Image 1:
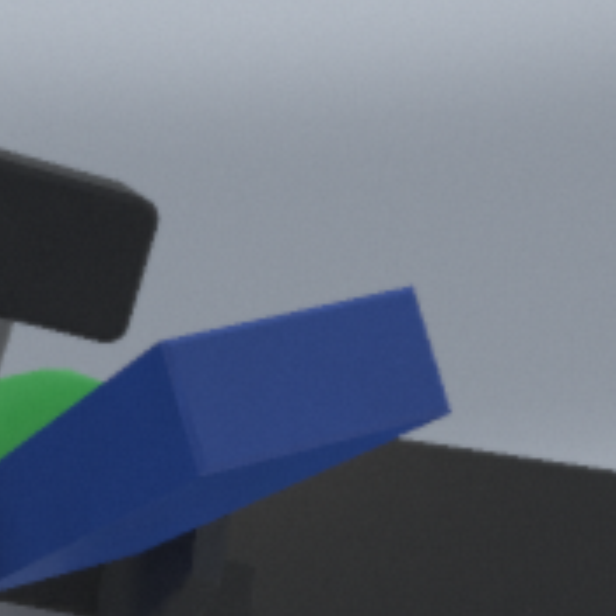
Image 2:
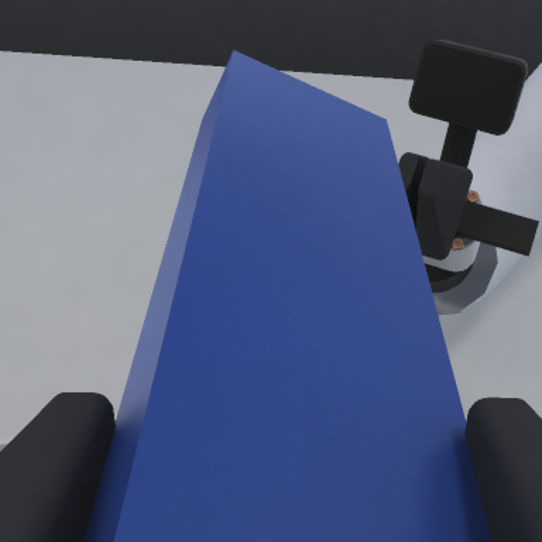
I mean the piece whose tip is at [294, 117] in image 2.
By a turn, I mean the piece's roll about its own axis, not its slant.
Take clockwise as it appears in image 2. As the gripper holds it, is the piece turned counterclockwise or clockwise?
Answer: Clockwise
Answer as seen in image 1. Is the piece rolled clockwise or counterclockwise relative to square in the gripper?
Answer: Counterclockwise
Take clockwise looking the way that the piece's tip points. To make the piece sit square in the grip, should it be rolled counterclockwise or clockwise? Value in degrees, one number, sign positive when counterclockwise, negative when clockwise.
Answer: 25
